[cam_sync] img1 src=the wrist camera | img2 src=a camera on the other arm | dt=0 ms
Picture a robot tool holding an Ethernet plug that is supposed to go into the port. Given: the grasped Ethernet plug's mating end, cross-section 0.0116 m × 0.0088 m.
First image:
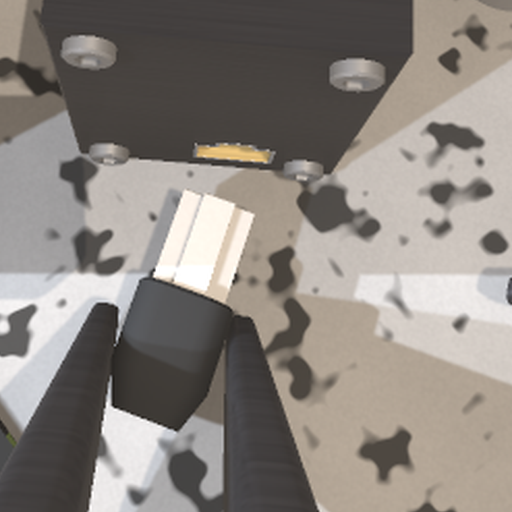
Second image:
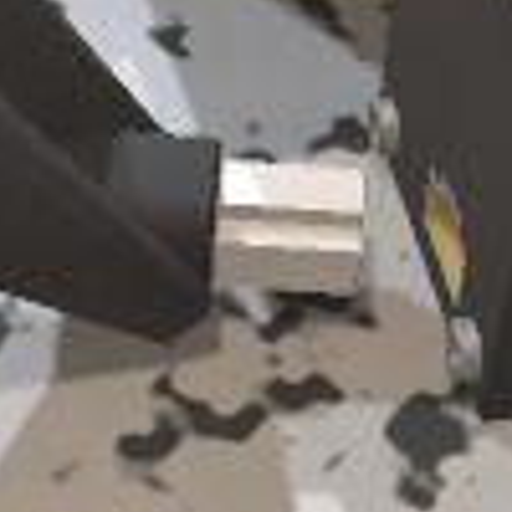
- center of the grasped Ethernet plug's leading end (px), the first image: (218, 204)
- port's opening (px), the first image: (233, 154)
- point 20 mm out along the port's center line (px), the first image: (225, 278)
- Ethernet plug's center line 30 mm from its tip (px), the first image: (153, 392)
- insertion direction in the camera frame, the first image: [0.08, -0.93, 0.37]
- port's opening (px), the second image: (444, 237)
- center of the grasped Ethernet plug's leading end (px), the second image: (360, 231)
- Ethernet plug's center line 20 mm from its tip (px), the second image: (167, 217)
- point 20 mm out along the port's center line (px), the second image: (256, 262)
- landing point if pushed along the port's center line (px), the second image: (440, 221)
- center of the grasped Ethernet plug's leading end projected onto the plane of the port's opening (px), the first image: (222, 152)
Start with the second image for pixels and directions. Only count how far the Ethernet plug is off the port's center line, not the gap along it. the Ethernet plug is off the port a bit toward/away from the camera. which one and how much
away, 0.9 mm
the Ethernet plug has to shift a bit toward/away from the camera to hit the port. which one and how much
toward, 0.9 mm
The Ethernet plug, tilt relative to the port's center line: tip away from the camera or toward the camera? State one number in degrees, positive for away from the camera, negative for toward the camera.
-9.5
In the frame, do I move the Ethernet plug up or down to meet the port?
down
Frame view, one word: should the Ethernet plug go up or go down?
down
